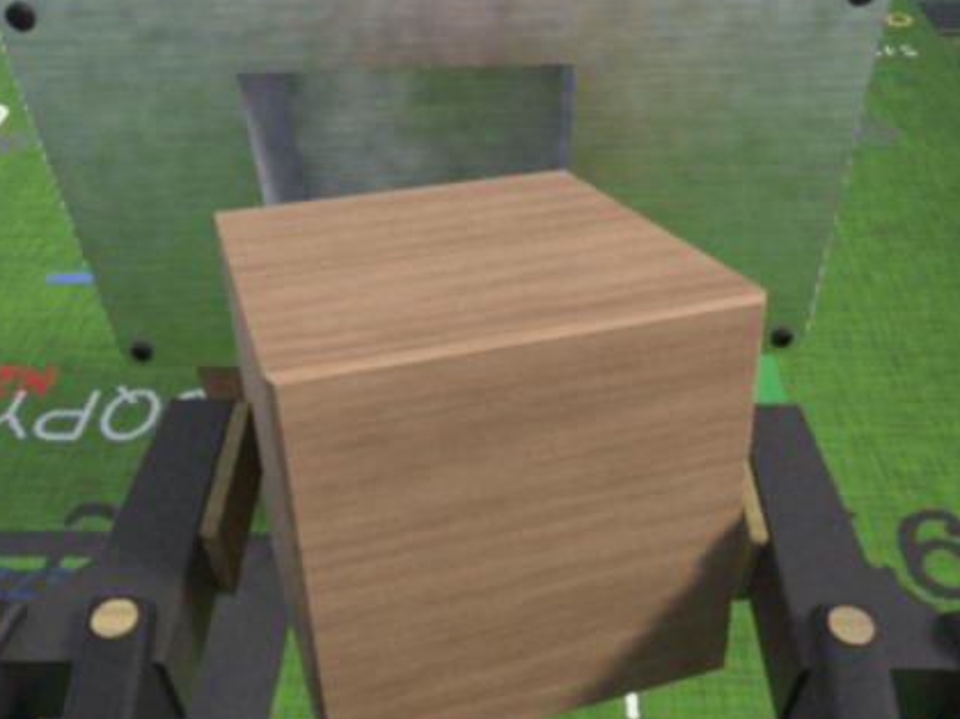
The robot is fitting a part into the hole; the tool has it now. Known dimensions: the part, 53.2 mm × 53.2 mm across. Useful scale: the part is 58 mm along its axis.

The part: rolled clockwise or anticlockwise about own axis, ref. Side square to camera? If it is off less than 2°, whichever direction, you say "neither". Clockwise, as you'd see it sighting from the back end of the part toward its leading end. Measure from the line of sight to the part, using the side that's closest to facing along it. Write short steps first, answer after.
Across its leading end, its midline runs from (248, 378) to (556, 327)
Square to the camera, that would run from (274, 438) to (542, 266)
So it's rolled about 26° clockwise
Answer: Clockwise
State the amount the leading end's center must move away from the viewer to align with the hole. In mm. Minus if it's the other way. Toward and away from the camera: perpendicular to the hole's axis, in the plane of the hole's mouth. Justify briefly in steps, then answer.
Leading end at (409, 351), hole at (418, 215)
Gap along the axis ≈ 34.4 mm
Pushed straight in, it lands at (420, 233)
Its miss has a component of 18.2 px away from the viewer
Scale that way ≈ 4.61 px/mm
Offset = 18.2 / 4.61 = 3.9 mm
Answer: -3.9
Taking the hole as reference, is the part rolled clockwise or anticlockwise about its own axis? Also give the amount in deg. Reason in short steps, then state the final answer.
Across its leading end, its midline runs from (248, 378) to (556, 327)
Matched to the hole, that would run from (249, 384) to (556, 321)
So it's rolled about 2° clockwise
Answer: 2° clockwise
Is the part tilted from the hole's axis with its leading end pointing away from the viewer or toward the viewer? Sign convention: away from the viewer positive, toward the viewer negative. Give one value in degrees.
18
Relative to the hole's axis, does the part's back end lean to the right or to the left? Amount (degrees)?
17° right
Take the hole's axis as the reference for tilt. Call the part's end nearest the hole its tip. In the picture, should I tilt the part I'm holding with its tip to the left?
No
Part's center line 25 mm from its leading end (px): (453, 420)
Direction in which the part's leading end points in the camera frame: [-0.32, -0.45, 0.84]
